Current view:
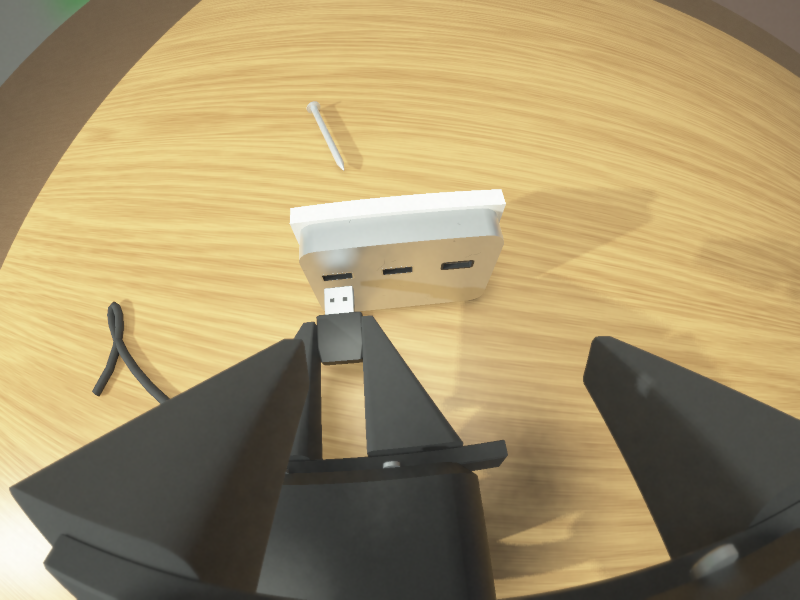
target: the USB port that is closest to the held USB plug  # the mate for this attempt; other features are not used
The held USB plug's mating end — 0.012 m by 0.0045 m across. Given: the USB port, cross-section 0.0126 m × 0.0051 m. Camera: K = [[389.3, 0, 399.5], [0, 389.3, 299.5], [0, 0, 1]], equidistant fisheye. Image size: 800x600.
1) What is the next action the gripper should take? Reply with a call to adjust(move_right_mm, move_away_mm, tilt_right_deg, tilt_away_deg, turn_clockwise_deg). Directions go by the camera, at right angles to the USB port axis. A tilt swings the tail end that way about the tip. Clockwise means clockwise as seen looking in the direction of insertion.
adjust(-0.5, -0.9, 0, -3, 1)

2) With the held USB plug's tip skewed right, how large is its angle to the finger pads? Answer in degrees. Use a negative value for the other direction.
1

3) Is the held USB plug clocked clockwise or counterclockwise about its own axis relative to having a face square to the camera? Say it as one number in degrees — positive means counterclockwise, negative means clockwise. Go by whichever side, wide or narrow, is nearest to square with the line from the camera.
9

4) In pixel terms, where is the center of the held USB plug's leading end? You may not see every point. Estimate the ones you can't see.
x=339, y=288

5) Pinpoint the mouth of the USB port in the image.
x=337, y=276

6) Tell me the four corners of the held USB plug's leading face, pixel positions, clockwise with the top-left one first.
x=323, y=288, x=352, y=285, x=353, y=289, x=326, y=292

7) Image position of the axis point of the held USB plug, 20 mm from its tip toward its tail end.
x=341, y=335

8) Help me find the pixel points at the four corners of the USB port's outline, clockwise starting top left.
x=321, y=275, x=351, y=272, x=352, y=278, x=324, y=281

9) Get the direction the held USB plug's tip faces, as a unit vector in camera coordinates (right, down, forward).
[-0.09, -0.93, 0.34]

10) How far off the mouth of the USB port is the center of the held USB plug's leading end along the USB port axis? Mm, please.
5.2 mm

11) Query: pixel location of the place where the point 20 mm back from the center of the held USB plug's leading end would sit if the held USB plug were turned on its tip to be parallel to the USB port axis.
x=341, y=334

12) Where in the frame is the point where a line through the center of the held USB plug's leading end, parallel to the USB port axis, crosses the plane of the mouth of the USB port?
x=338, y=277
